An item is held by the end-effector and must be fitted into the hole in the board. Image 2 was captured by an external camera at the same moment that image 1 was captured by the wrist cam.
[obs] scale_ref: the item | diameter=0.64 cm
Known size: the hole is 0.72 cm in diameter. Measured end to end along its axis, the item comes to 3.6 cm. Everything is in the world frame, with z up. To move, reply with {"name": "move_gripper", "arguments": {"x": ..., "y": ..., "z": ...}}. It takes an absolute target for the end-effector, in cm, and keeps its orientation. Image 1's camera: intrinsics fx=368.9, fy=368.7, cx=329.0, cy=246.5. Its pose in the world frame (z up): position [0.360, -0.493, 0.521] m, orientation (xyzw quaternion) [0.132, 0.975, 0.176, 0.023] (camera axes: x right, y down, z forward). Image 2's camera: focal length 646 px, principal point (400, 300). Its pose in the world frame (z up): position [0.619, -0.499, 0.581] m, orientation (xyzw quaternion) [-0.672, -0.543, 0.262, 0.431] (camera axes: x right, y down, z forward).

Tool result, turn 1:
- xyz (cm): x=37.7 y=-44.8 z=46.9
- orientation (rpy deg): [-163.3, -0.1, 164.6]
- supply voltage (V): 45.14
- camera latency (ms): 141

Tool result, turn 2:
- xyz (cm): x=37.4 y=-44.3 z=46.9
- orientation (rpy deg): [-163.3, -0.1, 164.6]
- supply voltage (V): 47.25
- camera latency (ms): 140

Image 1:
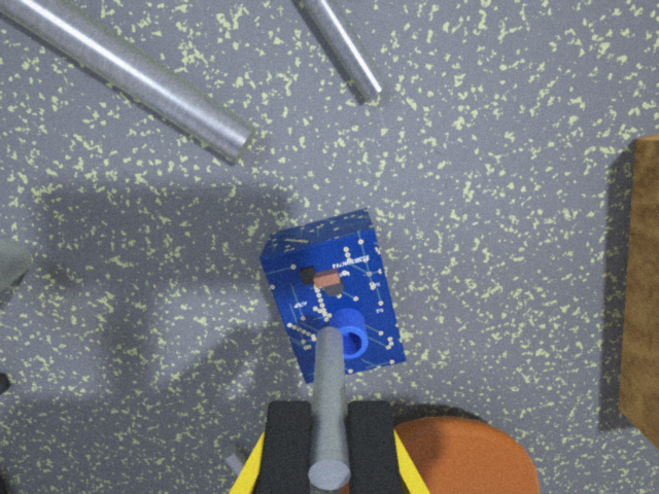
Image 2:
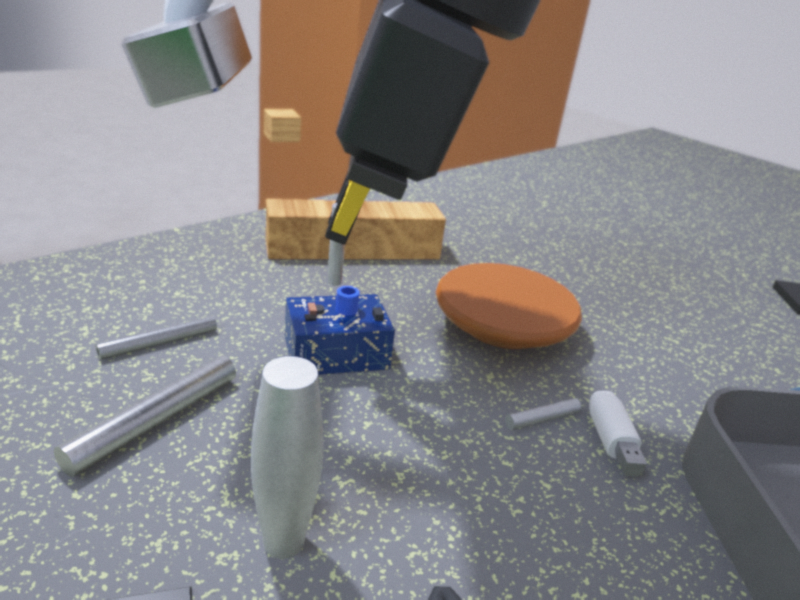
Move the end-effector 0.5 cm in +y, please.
{"name": "move_gripper", "arguments": {"x": 37.4, "y": -43.8, "z": 46.9}}
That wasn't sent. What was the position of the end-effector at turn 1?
x=37.7 y=-44.8 z=46.9
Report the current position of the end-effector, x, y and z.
x=37.4 y=-44.3 z=46.9
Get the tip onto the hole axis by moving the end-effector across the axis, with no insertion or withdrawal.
{"name": "move_gripper", "arguments": {"x": 37.1, "y": -43.6, "z": 46.9}}
